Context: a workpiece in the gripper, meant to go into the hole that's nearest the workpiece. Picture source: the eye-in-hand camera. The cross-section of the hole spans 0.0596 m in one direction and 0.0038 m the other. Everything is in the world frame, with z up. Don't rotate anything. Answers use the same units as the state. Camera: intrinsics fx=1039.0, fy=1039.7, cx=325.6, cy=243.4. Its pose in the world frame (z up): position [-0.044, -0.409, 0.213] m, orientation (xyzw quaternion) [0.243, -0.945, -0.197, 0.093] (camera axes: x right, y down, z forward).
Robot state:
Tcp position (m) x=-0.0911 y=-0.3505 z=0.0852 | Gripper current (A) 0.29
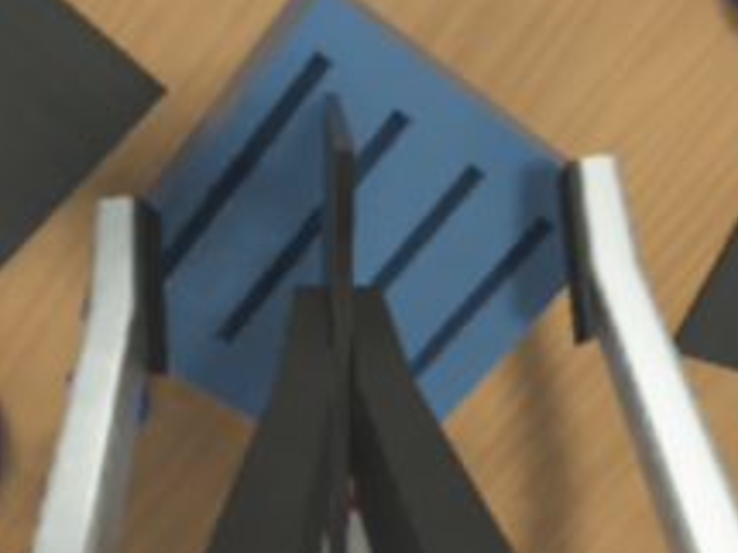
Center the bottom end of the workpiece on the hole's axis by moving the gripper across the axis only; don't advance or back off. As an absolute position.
x=-0.0916 y=-0.3455 z=0.0852
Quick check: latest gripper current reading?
0.29 A
